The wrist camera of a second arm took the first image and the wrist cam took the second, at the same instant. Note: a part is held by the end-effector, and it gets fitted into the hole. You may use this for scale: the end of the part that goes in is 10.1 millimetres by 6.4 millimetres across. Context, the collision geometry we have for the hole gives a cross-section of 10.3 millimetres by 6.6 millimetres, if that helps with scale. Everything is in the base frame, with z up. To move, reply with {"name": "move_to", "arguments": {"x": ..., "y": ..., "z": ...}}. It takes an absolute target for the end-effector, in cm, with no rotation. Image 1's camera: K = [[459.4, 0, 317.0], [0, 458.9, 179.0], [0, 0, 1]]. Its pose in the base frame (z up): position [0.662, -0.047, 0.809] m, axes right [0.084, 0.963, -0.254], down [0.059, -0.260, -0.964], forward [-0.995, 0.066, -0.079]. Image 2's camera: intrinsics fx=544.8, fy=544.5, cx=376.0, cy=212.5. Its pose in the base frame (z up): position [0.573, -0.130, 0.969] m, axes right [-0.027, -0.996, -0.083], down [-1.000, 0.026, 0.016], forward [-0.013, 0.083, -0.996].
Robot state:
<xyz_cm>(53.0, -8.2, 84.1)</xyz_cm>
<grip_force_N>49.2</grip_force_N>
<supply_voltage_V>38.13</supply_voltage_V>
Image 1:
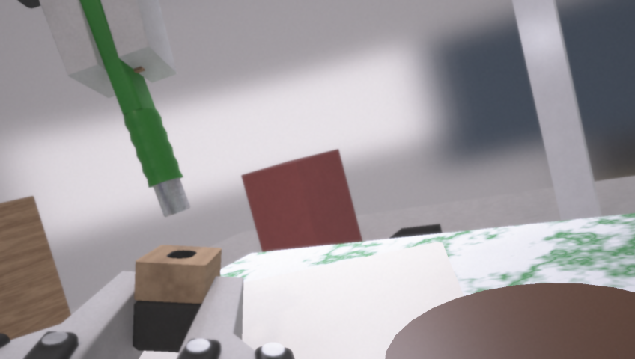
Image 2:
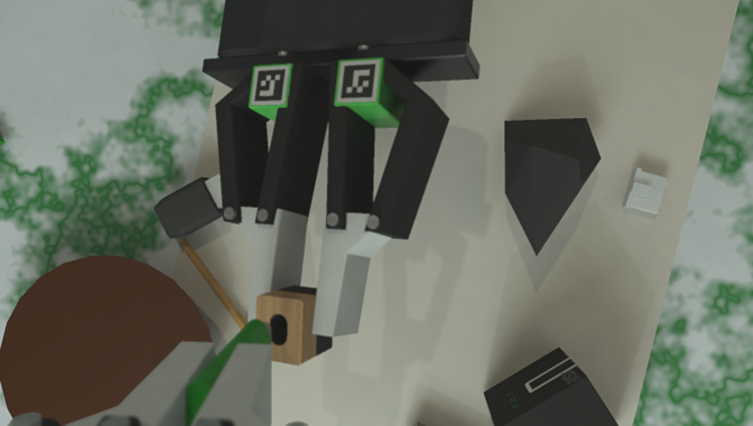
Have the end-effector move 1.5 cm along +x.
{"name": "move_to", "arguments": {"x": 54.5, "y": -8.2, "z": 84.1}}

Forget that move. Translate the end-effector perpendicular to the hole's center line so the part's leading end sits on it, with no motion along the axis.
{"name": "move_to", "arguments": {"x": 52.9, "y": -8.1, "z": 84.1}}

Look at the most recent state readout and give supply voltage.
38.13 V
